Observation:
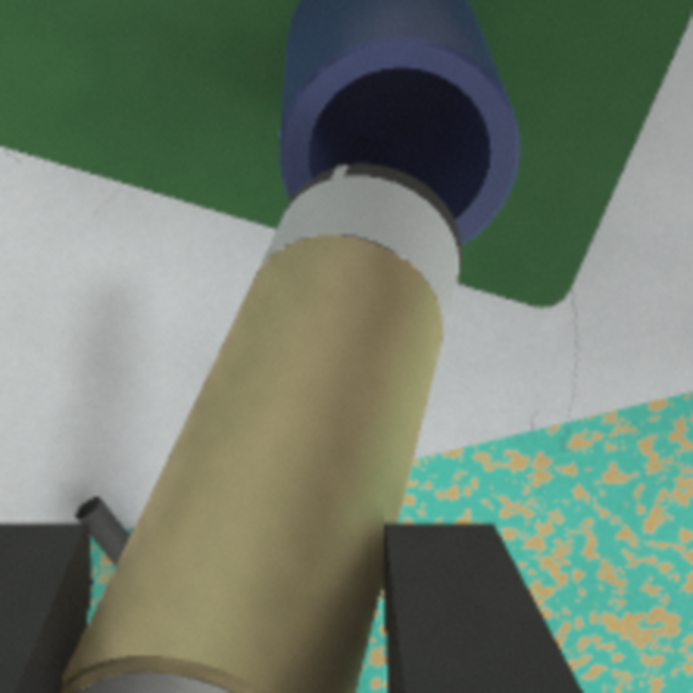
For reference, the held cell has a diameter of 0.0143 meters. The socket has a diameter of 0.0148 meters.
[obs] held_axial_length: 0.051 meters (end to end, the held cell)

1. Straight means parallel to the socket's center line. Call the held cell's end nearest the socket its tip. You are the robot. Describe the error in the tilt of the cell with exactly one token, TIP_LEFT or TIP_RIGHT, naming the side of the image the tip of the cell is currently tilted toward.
TIP_RIGHT
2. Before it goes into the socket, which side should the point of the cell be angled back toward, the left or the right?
It should be angled back toward the left.
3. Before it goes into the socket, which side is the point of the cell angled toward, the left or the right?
It's angled toward the right.
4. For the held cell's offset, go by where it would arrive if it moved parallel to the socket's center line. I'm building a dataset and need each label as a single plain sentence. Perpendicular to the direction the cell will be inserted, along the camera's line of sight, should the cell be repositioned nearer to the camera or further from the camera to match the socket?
It should be repositioned nearer to the camera.
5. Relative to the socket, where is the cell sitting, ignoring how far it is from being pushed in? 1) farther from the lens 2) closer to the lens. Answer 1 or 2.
1
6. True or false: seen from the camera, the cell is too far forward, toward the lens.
False
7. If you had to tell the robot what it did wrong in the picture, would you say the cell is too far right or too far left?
I'd say it's too far left.
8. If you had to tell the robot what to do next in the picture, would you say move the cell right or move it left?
I'd say move it right.
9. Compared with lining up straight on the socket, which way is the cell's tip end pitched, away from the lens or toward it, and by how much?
Toward the lens, 6°
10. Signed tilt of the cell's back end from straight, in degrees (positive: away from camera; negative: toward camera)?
+6°
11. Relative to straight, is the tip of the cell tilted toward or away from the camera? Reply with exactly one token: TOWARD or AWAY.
TOWARD
